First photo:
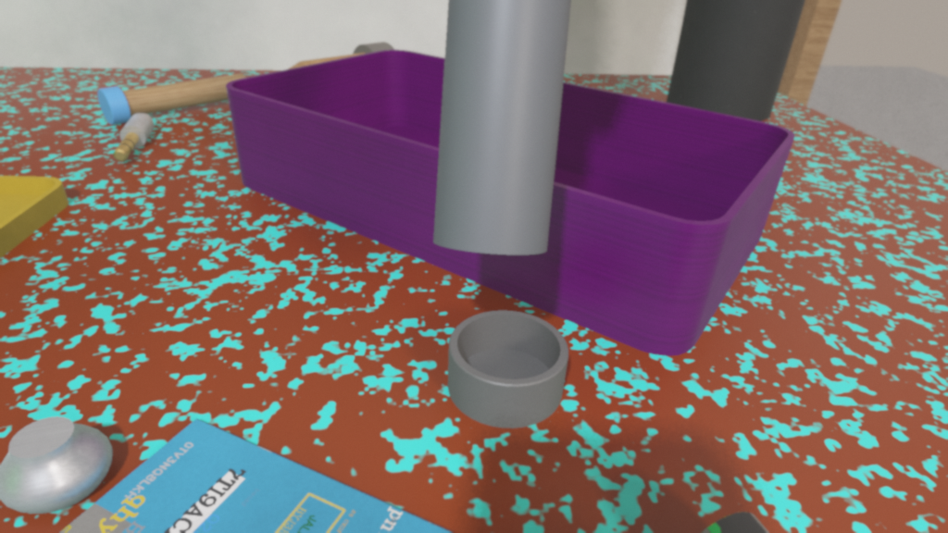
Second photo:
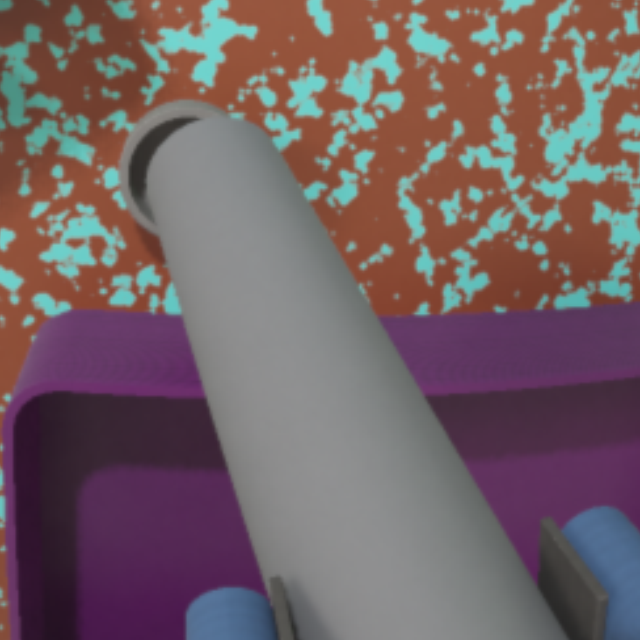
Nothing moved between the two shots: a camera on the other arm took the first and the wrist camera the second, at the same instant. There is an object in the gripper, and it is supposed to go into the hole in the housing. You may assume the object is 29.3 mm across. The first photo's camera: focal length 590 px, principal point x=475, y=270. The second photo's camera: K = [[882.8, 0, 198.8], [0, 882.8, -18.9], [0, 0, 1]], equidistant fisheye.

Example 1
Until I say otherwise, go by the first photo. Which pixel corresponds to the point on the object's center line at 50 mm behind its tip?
x=506, y=41
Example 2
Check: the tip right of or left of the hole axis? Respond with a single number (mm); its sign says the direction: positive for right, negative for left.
-7
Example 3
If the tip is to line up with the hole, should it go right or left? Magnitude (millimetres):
Right, 7 mm
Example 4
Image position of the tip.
x=490, y=245
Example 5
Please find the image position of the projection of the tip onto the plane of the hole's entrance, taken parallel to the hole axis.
x=483, y=349
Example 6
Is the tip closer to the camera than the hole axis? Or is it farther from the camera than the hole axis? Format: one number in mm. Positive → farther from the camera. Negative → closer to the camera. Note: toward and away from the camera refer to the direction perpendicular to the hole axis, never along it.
-3
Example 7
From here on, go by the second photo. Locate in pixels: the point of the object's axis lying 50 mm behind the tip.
x=279, y=328
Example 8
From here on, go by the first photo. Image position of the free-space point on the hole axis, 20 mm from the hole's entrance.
x=514, y=286
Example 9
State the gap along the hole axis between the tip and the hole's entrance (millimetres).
34 mm
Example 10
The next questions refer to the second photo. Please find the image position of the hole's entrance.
x=188, y=176
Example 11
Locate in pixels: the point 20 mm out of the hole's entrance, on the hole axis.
x=190, y=193
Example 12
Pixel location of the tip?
x=215, y=178
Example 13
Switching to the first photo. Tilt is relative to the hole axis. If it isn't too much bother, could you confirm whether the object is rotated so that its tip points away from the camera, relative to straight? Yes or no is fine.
No
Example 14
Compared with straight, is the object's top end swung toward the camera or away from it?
The top end is swung away from the camera.
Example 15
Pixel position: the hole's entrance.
x=508, y=344
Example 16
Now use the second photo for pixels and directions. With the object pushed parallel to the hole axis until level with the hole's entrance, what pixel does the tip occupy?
x=207, y=151
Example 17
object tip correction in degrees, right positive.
9
